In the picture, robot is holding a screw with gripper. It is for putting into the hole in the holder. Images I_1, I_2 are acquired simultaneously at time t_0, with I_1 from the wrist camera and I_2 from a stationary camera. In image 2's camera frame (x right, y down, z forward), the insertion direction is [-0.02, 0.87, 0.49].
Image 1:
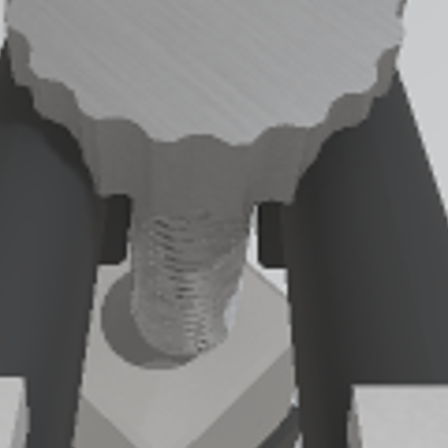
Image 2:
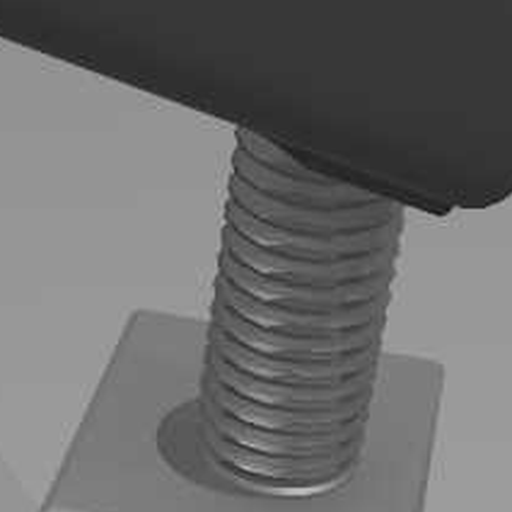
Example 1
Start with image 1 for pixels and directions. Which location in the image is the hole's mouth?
(158, 316)

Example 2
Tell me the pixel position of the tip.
(184, 310)

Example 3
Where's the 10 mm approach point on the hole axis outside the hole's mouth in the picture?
(157, 289)

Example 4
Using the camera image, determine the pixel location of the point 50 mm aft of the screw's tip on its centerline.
(197, 116)

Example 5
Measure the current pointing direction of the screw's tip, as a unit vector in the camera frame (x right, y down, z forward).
[-0.03, 0.63, 0.77]

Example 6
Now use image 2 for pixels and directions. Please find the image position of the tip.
(275, 453)

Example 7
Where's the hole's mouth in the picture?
(246, 443)

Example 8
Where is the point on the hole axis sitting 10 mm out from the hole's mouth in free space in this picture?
(255, 354)

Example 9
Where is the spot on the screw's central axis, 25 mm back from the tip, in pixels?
(312, 220)

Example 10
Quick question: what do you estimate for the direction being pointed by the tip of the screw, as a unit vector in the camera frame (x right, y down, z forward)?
[-0.07, 0.87, 0.49]

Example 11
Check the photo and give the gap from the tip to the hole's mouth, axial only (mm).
1 mm

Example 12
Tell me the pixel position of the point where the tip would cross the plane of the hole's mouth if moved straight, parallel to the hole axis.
(274, 463)

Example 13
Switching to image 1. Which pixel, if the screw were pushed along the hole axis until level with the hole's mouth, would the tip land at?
(184, 313)

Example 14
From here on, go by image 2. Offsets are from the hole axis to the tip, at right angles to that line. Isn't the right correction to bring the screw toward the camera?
No

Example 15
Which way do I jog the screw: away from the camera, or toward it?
away

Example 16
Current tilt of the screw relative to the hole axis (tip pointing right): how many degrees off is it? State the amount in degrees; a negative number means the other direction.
-2

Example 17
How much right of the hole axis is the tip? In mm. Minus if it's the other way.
3

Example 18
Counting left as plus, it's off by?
-3 mm

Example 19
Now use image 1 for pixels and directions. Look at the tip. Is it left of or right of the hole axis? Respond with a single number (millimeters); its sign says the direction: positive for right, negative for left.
4

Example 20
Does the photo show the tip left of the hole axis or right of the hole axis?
right
